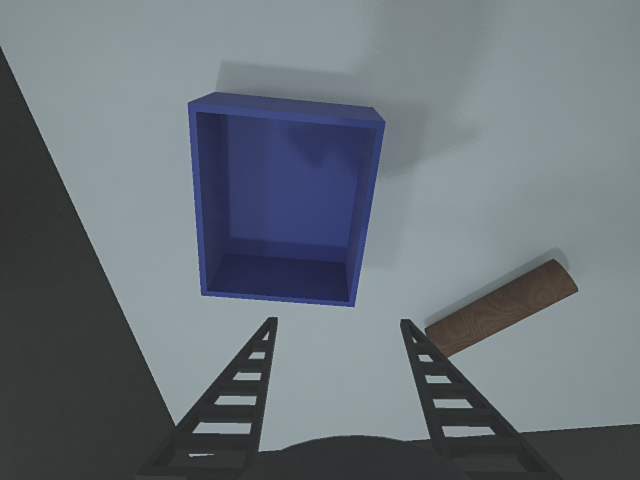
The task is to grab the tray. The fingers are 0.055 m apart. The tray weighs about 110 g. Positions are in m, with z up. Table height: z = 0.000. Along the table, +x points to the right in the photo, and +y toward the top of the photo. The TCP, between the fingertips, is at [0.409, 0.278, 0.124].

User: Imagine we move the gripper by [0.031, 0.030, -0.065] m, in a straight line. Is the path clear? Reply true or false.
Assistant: true
